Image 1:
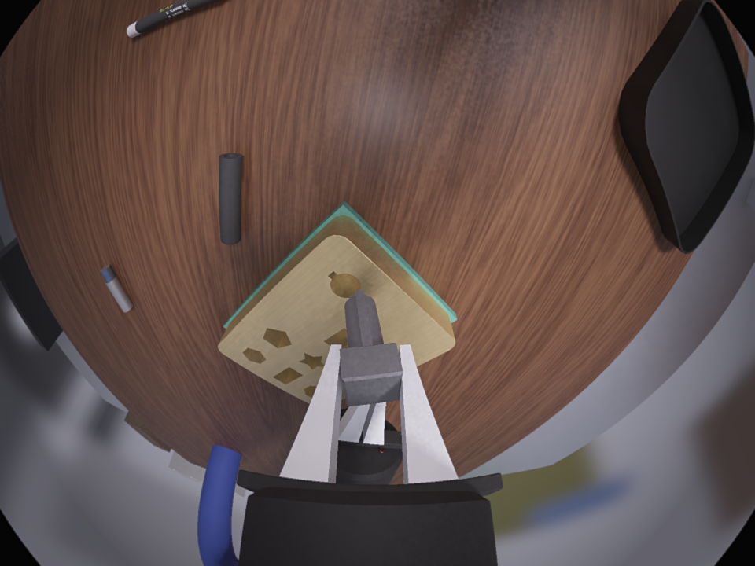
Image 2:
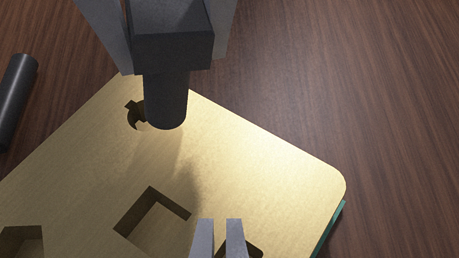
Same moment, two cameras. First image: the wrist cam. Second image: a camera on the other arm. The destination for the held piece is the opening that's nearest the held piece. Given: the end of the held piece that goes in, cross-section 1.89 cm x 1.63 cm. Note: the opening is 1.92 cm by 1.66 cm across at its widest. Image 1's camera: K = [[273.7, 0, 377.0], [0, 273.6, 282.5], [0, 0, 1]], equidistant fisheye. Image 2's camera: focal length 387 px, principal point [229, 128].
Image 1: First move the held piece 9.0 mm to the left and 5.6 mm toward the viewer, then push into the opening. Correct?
Not yet. Tilt the held piece's rear end 9.5° to the left, pivoting on its tip. Turn it 42.0° anticlockwise, as seen from its rear end. Then make that move, and slide it straight in.
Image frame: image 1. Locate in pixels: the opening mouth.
[345, 286]
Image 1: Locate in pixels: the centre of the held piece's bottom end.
[360, 306]
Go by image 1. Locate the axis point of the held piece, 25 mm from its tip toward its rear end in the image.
[365, 343]
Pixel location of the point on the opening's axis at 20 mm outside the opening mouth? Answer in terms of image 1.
[341, 312]
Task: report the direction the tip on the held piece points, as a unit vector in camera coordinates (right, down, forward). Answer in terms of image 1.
[-0.15, -0.61, 0.78]
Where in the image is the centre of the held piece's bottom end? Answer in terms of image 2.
[165, 112]
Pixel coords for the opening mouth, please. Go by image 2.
[147, 114]
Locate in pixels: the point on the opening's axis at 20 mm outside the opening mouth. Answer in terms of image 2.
[136, 84]
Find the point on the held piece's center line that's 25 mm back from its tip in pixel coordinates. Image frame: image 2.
[166, 69]
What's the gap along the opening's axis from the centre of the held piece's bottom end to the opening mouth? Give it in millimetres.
8.1 mm
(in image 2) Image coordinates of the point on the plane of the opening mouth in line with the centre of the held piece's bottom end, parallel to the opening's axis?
[168, 124]
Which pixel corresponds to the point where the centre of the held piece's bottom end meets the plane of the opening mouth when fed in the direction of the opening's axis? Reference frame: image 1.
[361, 296]
